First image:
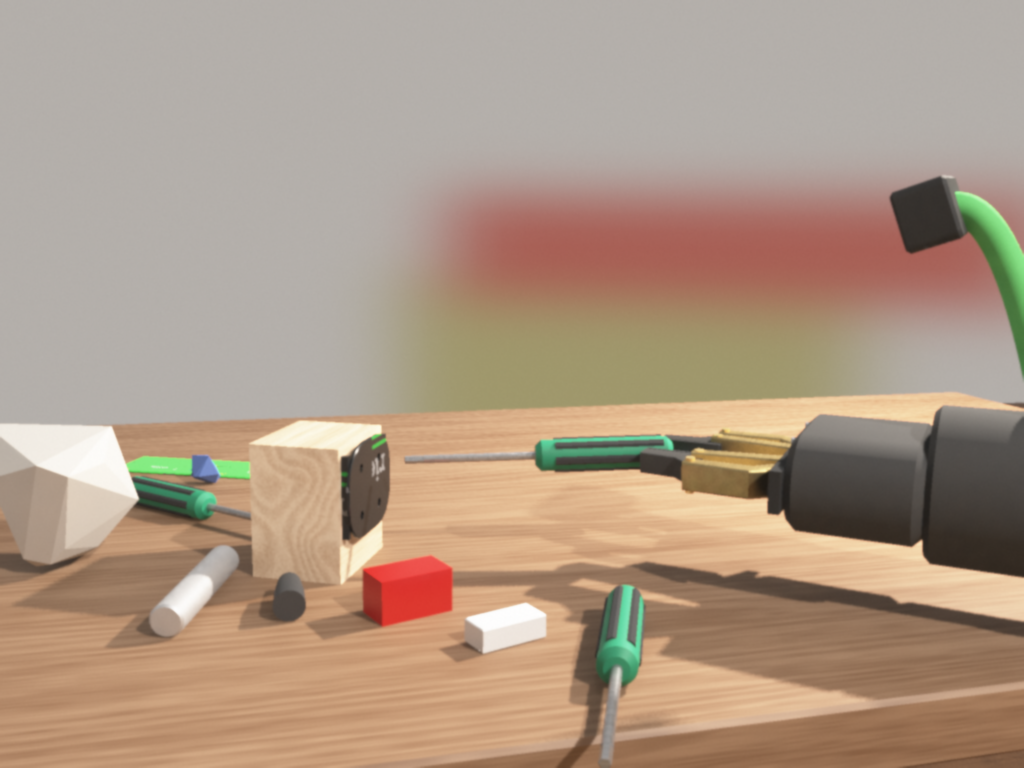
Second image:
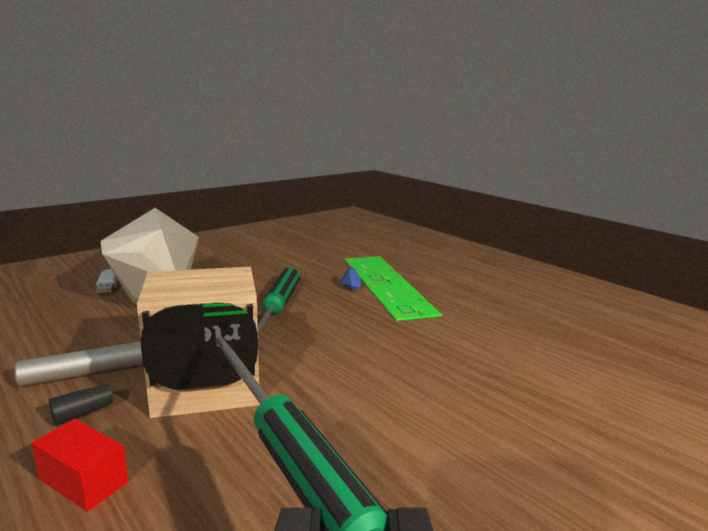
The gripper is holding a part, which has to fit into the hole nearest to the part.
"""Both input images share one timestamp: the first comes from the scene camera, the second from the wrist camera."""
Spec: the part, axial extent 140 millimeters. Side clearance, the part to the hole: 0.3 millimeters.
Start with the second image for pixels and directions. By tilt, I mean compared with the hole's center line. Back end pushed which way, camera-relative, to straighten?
Away from the camera.
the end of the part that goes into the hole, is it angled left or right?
left
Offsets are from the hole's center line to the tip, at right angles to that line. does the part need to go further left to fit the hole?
no
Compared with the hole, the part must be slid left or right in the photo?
Right
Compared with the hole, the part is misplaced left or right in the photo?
Left
